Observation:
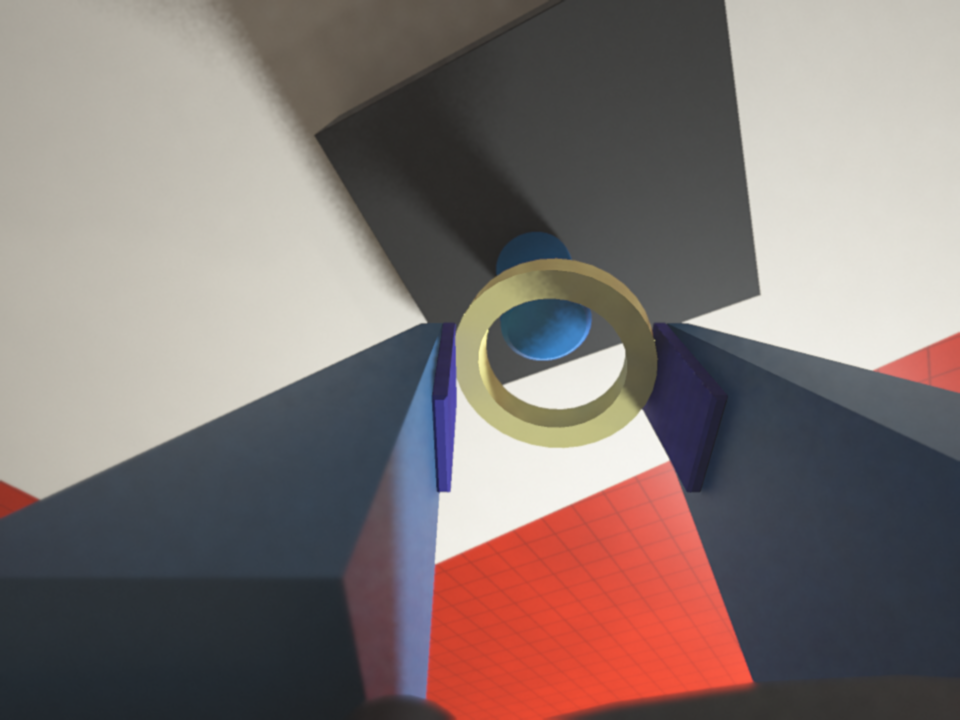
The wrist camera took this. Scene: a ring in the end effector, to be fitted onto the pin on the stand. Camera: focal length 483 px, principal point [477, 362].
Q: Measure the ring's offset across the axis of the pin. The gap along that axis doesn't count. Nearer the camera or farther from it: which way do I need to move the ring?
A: Nearer the camera.

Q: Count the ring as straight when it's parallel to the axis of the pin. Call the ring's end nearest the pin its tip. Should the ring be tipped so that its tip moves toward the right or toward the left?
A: Its tip should move toward the left.

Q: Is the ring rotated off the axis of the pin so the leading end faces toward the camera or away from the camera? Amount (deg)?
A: 10 degrees away

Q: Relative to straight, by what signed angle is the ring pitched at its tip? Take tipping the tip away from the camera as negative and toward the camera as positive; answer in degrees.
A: -10°
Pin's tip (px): [546, 326]
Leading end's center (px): [553, 351]
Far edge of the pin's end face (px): [553, 357]
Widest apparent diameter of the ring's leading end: 192 px
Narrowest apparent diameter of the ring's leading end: 169 px
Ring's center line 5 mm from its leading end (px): [551, 363]
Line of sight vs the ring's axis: 27 degrees
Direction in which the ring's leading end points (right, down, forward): [0.22, -0.47, 0.85]
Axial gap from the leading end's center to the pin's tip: 5.8 mm
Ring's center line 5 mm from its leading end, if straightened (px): [556, 366]
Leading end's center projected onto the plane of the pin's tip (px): [549, 334]
